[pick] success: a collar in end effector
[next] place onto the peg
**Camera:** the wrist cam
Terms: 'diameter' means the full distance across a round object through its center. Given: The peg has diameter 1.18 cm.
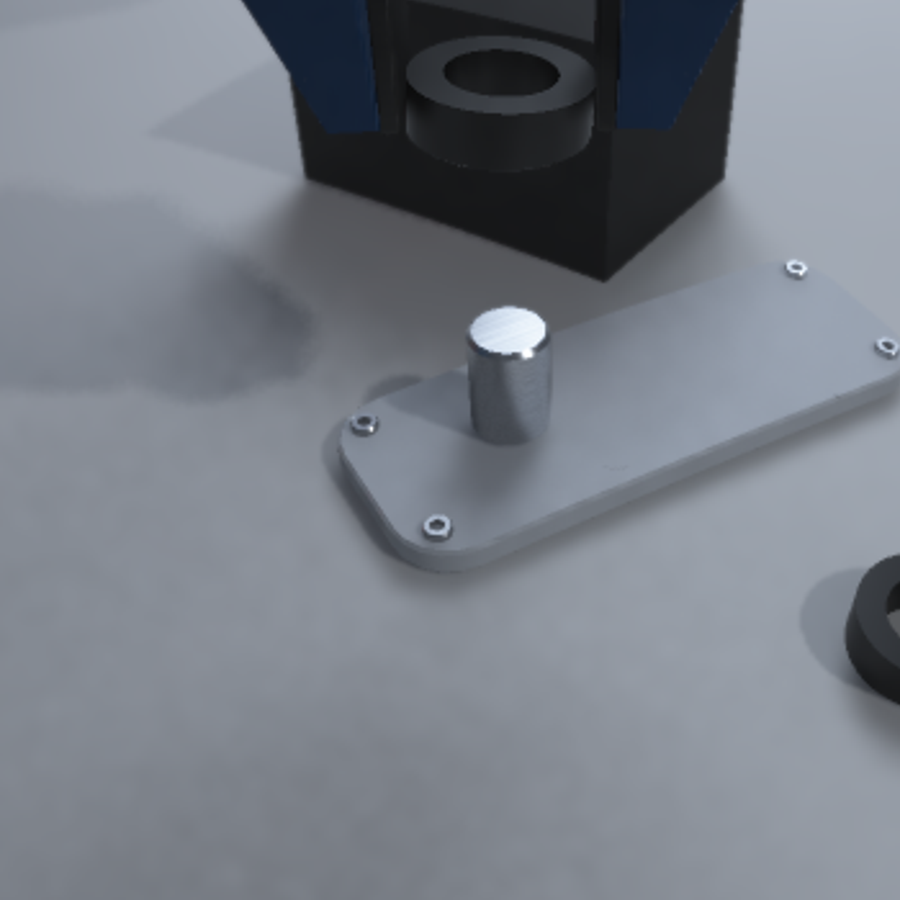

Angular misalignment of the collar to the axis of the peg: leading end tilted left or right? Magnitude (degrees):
Left, 4.2 deg

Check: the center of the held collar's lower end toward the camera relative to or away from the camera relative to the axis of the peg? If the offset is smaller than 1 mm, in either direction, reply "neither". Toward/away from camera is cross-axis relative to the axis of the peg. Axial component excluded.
Toward
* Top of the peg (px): (508, 329)
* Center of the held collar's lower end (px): (498, 127)
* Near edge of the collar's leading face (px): (499, 172)
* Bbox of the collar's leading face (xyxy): [406, 88, 590, 172]
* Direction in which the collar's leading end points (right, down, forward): [-0.07, 0.55, 0.83]
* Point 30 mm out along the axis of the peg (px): (502, 141)
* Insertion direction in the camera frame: [0.00, 0.55, 0.84]
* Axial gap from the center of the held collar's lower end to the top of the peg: 35.1 mm
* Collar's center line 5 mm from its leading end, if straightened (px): (497, 89)
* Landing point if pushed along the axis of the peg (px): (506, 355)
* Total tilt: 4.2 deg
